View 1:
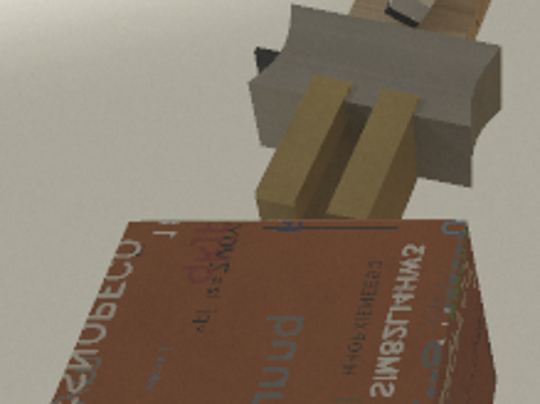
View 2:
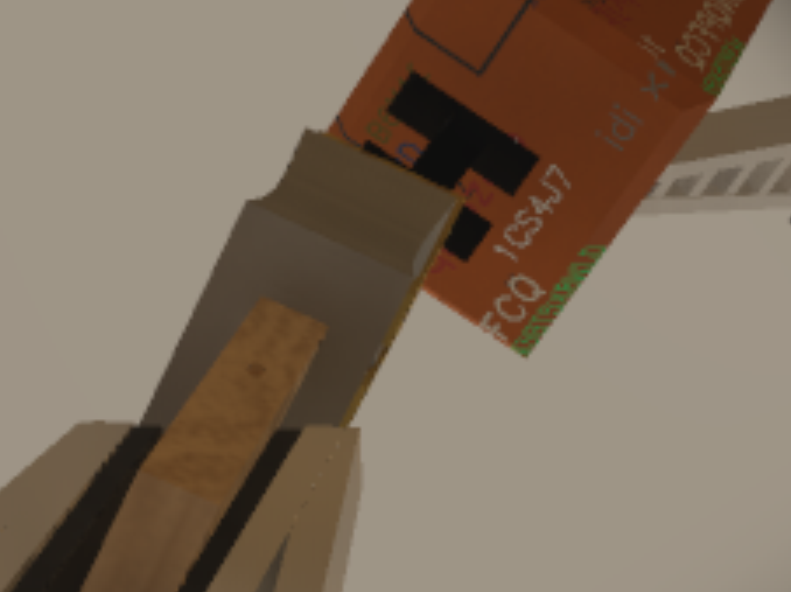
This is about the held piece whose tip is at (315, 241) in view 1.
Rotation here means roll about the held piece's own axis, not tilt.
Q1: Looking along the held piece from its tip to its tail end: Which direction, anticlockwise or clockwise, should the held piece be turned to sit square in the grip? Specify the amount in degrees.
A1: 25.8° clockwise
